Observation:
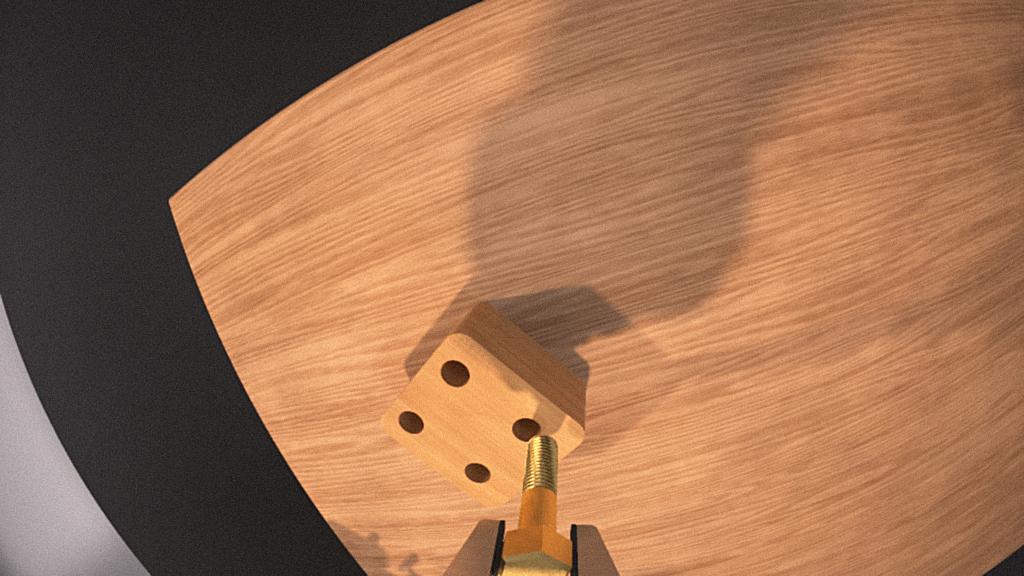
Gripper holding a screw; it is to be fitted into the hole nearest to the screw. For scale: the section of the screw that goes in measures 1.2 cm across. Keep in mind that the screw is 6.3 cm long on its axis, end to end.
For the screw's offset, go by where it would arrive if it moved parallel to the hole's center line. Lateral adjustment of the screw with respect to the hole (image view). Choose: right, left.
Left
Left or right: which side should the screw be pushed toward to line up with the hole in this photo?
left
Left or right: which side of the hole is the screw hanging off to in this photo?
right
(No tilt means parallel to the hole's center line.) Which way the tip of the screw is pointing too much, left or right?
It points too much to the left.
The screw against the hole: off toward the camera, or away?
toward the camera
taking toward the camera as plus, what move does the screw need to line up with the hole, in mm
-2.2 mm
